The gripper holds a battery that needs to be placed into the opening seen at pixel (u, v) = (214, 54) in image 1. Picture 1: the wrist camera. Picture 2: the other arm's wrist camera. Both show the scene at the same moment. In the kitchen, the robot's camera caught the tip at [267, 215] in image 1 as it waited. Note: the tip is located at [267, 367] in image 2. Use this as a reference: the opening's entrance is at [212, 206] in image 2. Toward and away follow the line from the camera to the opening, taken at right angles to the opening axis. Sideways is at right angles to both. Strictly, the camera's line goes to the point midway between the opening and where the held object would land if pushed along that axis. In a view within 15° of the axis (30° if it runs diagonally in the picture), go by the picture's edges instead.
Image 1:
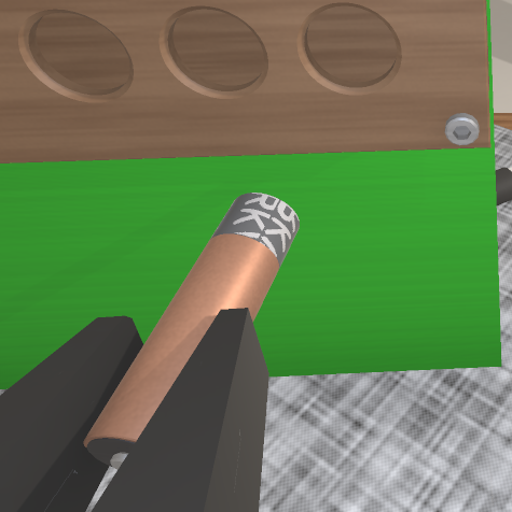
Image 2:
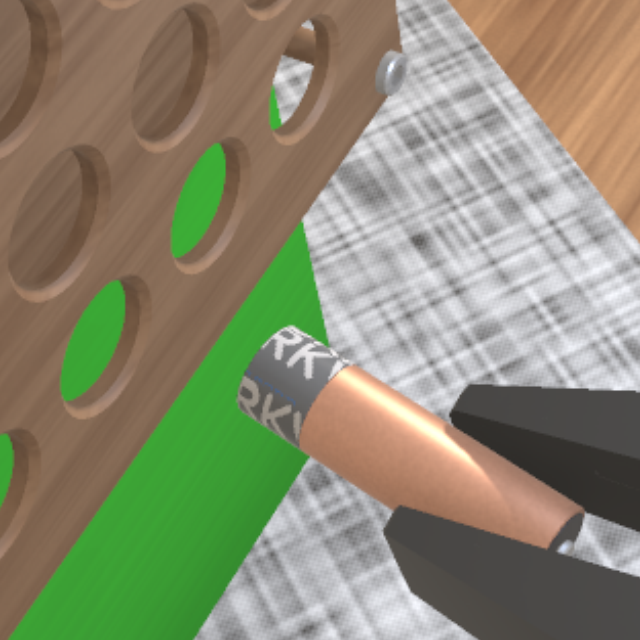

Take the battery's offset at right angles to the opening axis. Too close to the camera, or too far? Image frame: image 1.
Too far.
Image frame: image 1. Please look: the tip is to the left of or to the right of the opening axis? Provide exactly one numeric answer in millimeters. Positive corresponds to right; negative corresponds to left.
+22.5
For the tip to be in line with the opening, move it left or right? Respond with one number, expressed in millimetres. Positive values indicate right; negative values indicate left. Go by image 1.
-22.5
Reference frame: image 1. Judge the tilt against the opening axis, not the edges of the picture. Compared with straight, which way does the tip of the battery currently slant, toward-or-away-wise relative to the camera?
Toward the camera
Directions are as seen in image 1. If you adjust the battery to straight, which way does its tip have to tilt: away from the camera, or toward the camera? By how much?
Away from the camera, 9 degrees
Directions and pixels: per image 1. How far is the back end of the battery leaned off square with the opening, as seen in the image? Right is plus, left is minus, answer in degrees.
-4°
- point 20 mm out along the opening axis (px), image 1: [168, 114]
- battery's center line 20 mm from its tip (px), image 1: [223, 293]
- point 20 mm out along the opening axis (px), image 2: [347, 256]
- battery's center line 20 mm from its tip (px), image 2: [378, 439]
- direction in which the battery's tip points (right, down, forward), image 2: [-0.81, -0.47, 0.35]
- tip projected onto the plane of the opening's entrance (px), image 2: [259, 364]
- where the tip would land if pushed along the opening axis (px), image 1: [268, 211]
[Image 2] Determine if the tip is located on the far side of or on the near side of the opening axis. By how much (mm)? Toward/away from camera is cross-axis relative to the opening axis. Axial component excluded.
far side, 32.9 mm
